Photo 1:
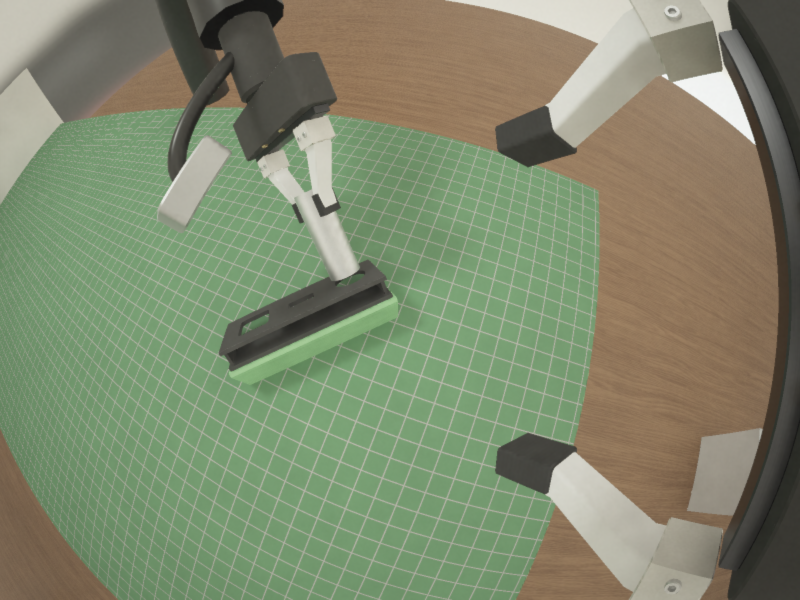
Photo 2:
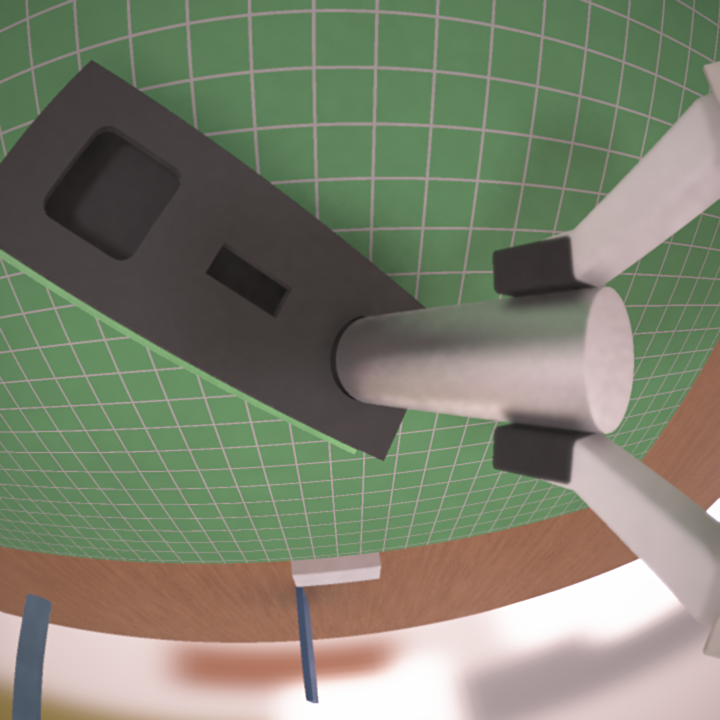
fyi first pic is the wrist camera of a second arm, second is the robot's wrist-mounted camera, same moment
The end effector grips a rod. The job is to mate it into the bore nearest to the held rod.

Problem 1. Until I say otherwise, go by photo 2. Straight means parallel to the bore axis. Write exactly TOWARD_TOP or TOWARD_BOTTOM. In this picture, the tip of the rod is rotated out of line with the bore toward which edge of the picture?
TOWARD_BOTTOM

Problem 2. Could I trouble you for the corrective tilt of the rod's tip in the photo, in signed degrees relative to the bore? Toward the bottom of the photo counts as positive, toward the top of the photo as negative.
-3.7°

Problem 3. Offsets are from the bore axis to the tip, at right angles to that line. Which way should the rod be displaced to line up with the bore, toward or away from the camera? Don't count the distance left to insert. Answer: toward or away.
away
